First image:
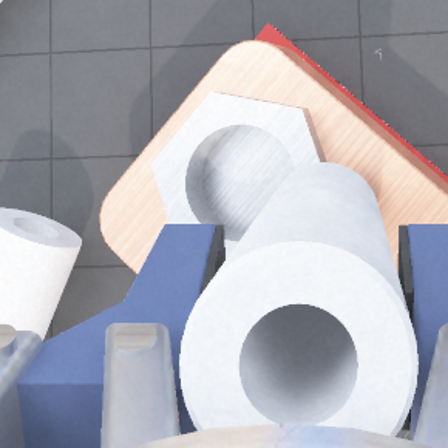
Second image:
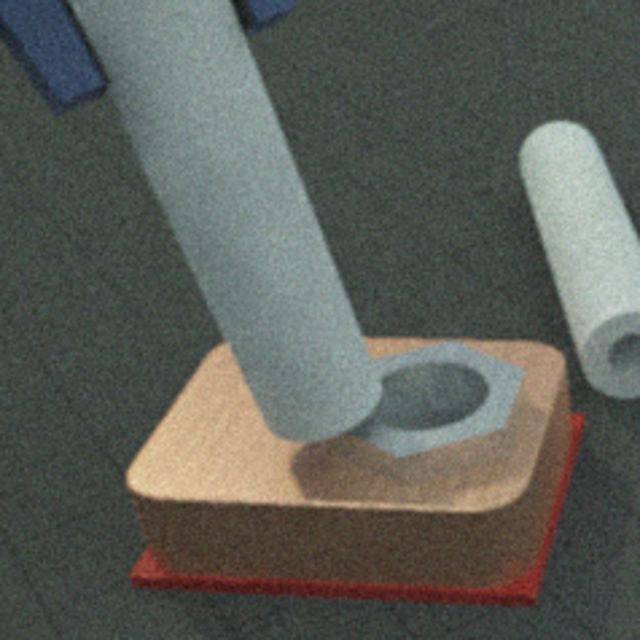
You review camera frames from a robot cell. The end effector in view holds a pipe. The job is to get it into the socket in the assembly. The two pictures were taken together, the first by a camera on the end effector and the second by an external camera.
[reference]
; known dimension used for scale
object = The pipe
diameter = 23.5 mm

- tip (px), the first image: (324,218)
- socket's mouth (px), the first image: (240,182)
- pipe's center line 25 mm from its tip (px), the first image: (321,235)
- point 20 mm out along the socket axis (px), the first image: (214,190)
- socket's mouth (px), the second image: (426,395)
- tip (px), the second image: (323,403)
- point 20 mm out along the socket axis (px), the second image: (411,308)
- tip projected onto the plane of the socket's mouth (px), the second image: (325,411)
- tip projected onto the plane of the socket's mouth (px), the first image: (325,217)
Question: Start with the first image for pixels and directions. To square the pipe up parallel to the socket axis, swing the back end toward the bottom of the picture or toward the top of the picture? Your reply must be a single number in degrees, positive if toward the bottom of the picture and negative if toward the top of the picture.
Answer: -1
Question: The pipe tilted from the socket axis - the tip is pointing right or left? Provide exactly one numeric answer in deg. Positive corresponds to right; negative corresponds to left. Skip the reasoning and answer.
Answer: -9
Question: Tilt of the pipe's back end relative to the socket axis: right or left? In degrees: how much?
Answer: 9 deg right
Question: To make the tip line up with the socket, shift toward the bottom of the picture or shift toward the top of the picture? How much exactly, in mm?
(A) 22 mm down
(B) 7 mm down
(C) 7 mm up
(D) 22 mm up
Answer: C
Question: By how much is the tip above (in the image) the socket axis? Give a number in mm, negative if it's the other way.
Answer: -7
